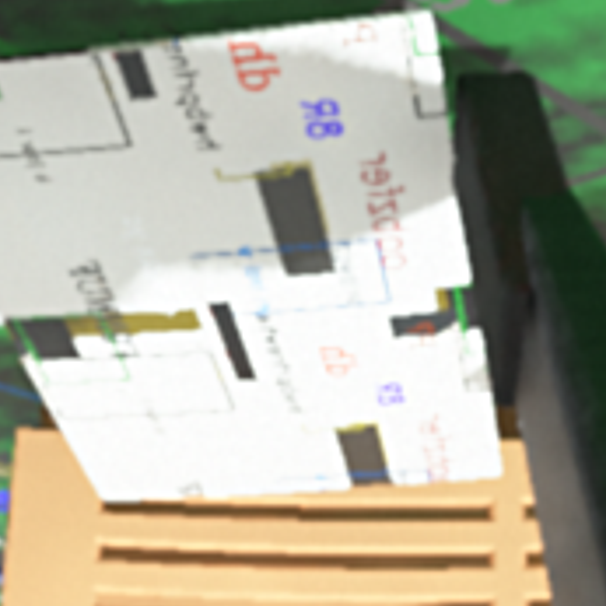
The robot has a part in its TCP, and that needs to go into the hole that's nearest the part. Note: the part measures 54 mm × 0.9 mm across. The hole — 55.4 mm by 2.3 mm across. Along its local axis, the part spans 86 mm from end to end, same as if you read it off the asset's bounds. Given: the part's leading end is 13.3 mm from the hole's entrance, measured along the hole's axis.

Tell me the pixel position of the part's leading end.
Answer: (298, 488)
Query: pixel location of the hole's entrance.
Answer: (296, 509)
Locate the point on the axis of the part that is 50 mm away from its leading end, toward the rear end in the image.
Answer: (219, 274)
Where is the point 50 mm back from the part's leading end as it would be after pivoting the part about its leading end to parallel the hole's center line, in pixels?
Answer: (307, 389)
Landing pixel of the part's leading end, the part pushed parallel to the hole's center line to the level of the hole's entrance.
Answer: (296, 507)
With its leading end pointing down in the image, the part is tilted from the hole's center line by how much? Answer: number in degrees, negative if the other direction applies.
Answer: +16.3
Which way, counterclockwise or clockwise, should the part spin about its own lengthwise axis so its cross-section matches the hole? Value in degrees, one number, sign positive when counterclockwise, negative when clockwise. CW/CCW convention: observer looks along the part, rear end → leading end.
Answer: -0.9
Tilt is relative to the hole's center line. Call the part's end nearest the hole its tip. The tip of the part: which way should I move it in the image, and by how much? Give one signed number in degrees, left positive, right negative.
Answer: 10.7°
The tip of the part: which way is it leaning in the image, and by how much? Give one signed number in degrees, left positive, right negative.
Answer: -10.7°
